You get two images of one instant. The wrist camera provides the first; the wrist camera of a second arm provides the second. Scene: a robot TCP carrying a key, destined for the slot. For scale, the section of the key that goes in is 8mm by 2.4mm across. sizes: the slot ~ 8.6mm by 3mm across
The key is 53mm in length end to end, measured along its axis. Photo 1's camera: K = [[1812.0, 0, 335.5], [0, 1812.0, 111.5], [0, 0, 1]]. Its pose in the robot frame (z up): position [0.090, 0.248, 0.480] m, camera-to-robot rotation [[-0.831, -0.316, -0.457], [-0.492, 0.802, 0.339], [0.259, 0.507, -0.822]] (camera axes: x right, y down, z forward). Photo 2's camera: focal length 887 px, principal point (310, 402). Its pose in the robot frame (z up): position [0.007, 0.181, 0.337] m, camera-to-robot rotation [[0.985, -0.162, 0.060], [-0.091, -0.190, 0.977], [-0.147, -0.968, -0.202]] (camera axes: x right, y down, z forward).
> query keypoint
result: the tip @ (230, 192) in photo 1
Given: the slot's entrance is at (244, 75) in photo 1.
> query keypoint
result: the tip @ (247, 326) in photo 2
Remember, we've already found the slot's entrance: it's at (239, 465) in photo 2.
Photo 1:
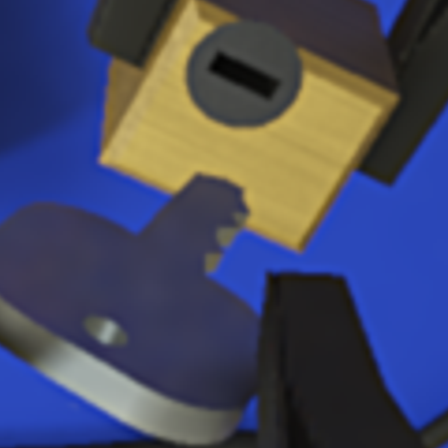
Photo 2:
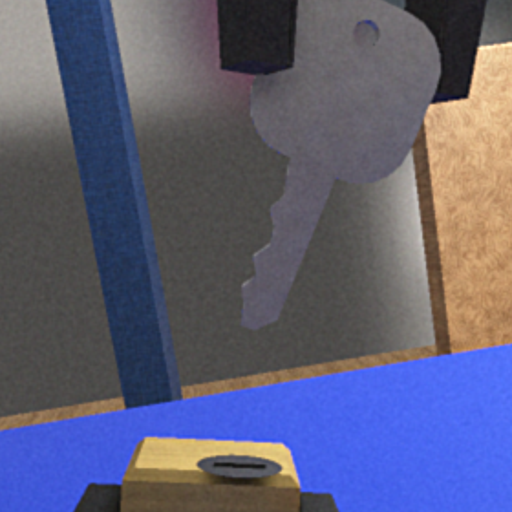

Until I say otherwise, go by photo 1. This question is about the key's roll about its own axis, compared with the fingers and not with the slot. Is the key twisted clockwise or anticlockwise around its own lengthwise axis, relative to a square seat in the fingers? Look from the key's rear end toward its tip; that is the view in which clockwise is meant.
clockwise
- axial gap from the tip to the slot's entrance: 22.4 mm

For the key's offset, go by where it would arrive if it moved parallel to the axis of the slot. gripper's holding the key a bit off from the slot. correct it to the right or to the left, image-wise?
to the right

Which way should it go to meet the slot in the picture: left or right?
Right

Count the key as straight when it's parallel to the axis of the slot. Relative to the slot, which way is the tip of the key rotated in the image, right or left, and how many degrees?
Right, 14 degrees

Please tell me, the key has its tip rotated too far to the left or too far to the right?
Too far to the right.
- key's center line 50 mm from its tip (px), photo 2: (369, 24)
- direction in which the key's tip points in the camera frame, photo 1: [0.17, -0.22, 0.96]
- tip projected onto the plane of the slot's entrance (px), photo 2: (239, 459)
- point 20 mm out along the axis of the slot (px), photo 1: (249, 151)
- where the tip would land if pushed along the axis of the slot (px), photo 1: (227, 104)

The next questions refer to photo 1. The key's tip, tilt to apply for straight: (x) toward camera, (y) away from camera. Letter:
x
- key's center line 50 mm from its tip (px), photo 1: (89, 355)

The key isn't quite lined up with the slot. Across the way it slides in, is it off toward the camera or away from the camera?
away
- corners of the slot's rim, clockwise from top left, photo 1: (217, 49), (282, 80), (270, 101), (206, 70)
